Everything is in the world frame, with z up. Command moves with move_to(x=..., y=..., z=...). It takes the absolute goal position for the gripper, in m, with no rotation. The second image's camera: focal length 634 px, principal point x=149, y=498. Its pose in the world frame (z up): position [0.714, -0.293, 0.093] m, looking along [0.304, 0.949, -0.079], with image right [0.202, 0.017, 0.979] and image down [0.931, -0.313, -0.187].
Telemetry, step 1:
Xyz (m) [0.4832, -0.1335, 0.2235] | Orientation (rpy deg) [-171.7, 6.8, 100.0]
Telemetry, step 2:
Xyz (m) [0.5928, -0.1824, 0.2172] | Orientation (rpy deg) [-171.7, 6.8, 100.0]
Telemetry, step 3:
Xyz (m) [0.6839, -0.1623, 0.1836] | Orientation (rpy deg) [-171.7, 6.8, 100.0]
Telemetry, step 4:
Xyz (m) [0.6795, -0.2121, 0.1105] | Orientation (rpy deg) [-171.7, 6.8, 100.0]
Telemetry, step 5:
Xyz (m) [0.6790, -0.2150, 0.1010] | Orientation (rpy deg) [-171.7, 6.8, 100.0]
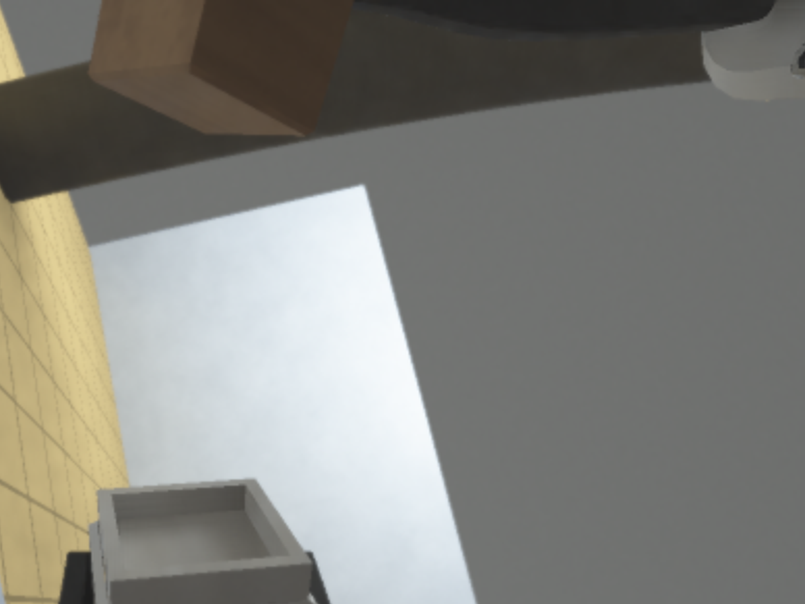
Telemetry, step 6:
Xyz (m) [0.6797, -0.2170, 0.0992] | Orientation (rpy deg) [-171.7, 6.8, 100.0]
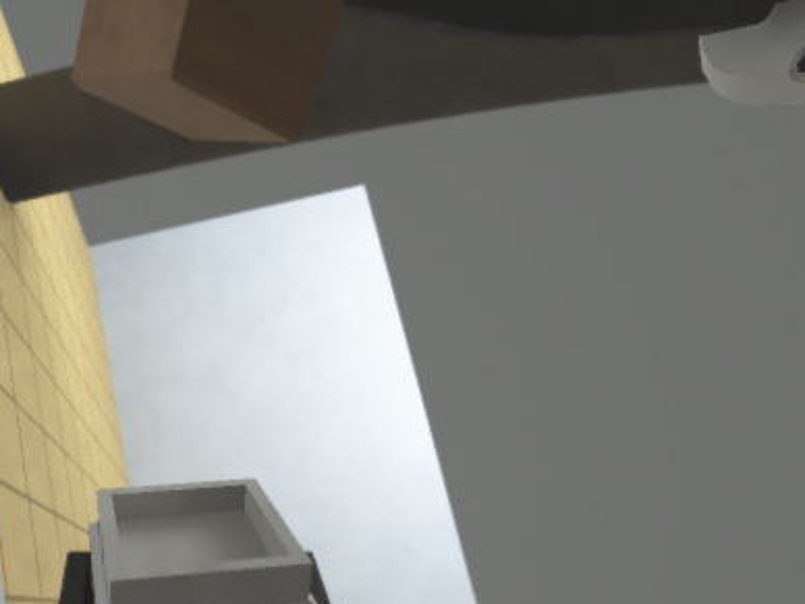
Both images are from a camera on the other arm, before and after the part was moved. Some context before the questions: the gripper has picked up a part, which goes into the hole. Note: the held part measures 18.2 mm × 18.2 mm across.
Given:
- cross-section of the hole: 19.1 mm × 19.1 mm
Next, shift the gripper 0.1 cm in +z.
move_to(x=0.6797, y=-0.2170, z=0.1002)
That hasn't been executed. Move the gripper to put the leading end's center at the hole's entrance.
move_to(x=0.7249, y=-0.2195, z=0.0917)
